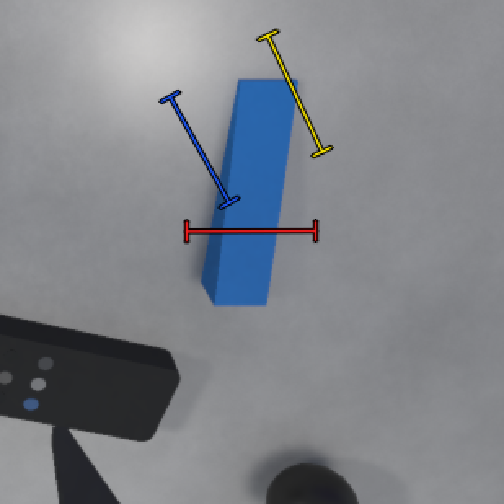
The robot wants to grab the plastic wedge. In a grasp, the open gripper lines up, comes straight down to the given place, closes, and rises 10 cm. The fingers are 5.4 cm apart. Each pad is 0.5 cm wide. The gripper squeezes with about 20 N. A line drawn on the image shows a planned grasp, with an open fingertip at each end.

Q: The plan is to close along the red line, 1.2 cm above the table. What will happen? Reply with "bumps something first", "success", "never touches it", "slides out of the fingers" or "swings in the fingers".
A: success
